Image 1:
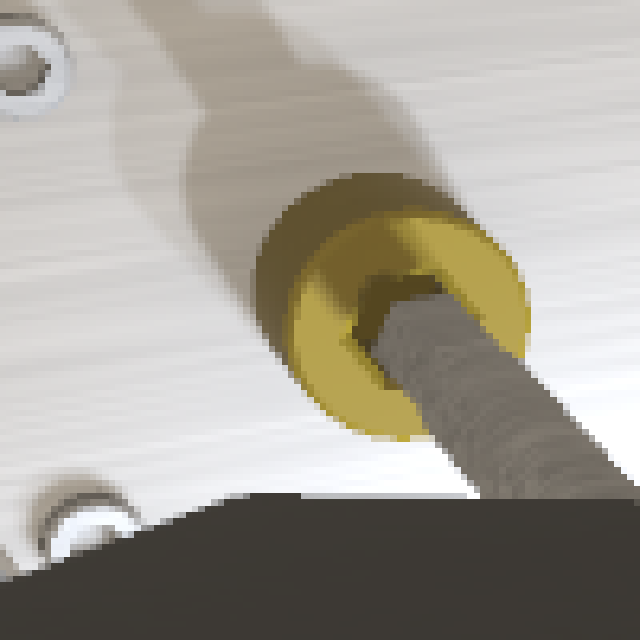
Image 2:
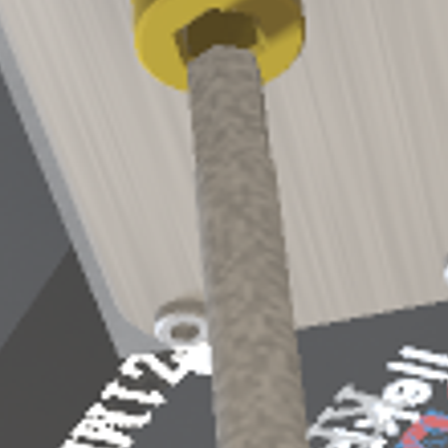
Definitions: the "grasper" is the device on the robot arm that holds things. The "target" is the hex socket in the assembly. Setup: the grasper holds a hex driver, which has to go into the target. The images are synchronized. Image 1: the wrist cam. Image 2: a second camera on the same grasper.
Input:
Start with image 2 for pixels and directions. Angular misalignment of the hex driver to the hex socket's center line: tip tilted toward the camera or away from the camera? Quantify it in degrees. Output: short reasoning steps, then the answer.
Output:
If it were straight, the hex driver would be seen about 47° from end-on
It's seen about 47° from end-on
Its back end leans 47 - 47 = 0°
Answer: 0 degrees
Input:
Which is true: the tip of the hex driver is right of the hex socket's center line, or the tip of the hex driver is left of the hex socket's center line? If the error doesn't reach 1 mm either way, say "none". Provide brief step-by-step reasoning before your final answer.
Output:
Tip at [223, 67], hex socket at [220, 41]
Gap along the axis ≈ 2.5 mm
Pushed straight in, it lands at [221, 42]
Its miss has a component of 0.2 px right
Scale that way ≈ 13.85 px/mm
Offset = 0.2 / 13.85 = 0.0 mm
Answer: none
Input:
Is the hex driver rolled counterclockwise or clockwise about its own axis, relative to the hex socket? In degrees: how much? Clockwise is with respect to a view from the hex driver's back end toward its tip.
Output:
0 degrees
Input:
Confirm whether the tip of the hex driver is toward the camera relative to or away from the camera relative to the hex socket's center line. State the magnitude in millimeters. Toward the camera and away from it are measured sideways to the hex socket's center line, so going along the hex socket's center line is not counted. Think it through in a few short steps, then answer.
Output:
Image 2: tip at [223, 67], hex socket at [220, 41]
Image 1: tip at [426, 341], hex socket at [411, 328]
Let g be the gap along the axis, d the offset away from image 2's camera, and s the offset to the right in image 2
s ≈ 0.0 mm
In image 2 it looks 1.9 mm out along the axis: 0.73 g + 0.69 d = 1.9
In image 1 it looks 0.1 mm across the axis (right is positive): 0.77 d + 0.64 s = 0.1
Solving: g = 2.5 mm, d = 0.1 mm
Answer: away, 0.1 mm
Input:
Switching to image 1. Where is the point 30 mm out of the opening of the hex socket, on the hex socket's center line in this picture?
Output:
[580, 517]
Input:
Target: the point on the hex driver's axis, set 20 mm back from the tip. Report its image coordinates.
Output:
[534, 465]
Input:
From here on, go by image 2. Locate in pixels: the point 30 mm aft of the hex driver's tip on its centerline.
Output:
[260, 413]
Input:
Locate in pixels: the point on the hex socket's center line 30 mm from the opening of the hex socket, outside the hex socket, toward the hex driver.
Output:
[256, 381]
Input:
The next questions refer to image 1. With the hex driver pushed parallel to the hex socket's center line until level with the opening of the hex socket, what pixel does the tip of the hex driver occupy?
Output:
[414, 327]
